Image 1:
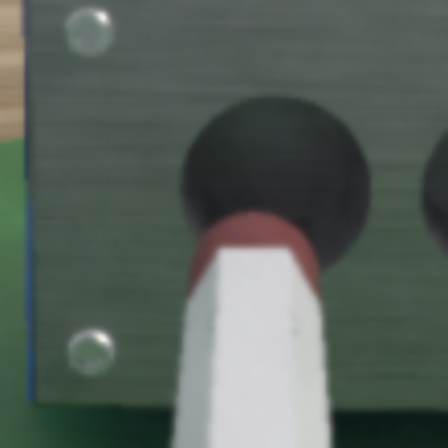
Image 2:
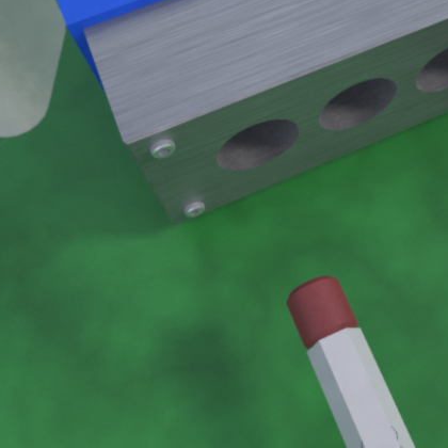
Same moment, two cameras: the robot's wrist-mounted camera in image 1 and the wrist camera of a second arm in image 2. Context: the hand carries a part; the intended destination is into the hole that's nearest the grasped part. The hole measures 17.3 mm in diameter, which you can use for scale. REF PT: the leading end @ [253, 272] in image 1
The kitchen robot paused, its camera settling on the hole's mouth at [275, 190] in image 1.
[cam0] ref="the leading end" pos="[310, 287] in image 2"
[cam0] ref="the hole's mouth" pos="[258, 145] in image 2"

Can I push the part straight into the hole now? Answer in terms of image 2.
Yes. It's lined up and straight, so slide it straight in.
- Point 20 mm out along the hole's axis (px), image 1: [276, 241]
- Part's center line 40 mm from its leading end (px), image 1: [252, 414]
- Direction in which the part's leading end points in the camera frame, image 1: [-0.02, -0.33, 0.94]
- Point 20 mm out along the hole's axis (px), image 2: [297, 232]
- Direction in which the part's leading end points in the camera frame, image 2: [-0.41, -0.80, 0.43]
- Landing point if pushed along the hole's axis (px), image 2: [249, 149]
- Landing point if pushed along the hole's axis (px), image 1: [254, 191]

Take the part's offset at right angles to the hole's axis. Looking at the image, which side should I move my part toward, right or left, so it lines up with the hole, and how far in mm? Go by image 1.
Right, 1.9 mm

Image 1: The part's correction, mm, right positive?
1.9 mm
